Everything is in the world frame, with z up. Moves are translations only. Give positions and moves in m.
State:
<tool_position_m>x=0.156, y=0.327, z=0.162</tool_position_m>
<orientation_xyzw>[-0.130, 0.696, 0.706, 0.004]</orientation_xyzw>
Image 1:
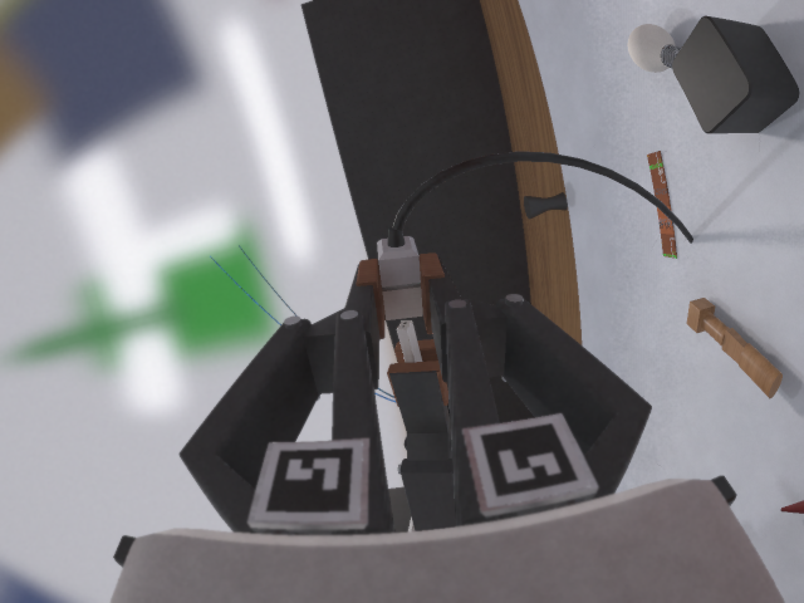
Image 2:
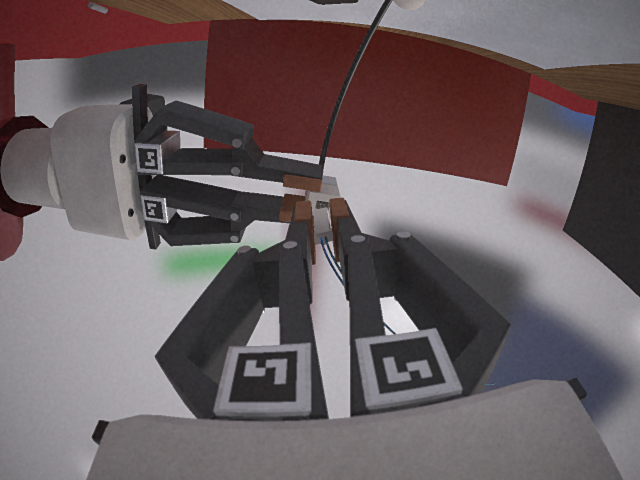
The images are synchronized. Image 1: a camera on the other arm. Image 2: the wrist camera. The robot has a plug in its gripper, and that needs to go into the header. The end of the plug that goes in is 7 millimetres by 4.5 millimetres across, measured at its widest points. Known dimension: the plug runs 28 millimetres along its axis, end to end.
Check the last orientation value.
[-0.130, 0.696, 0.706, 0.004]
